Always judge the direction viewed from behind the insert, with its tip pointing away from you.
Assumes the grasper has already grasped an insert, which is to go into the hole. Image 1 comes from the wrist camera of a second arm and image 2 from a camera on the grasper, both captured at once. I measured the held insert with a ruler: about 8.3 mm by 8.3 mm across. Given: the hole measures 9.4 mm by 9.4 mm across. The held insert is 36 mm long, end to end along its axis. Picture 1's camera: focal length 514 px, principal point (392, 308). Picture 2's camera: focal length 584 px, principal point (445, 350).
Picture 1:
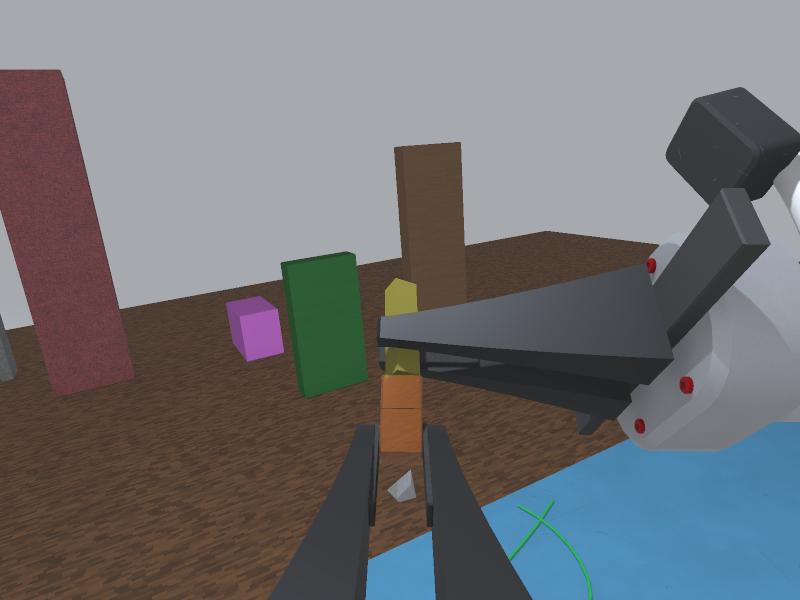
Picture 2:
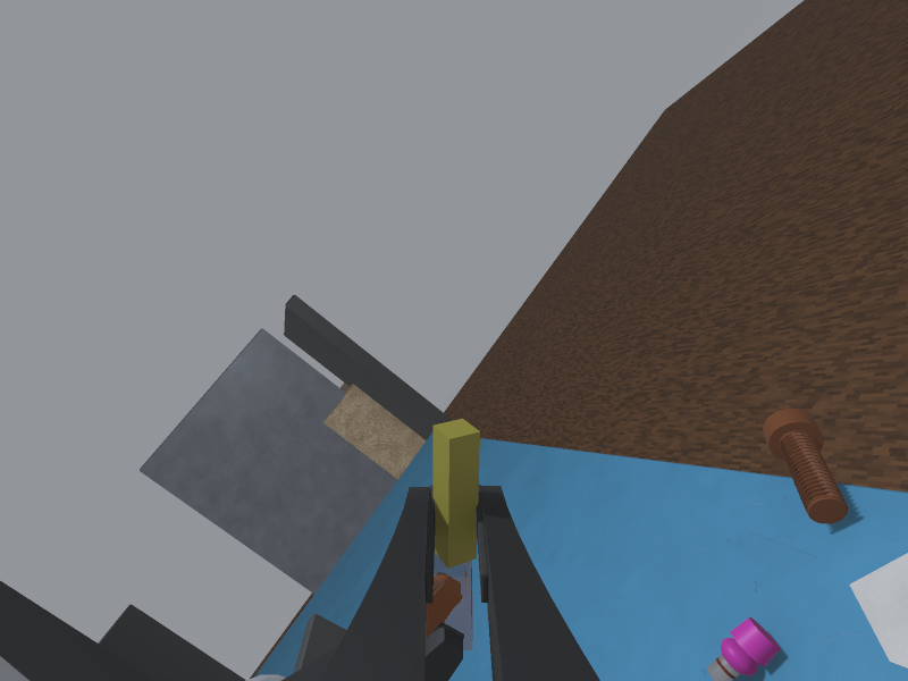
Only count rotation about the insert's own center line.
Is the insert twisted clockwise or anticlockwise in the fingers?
Anticlockwise
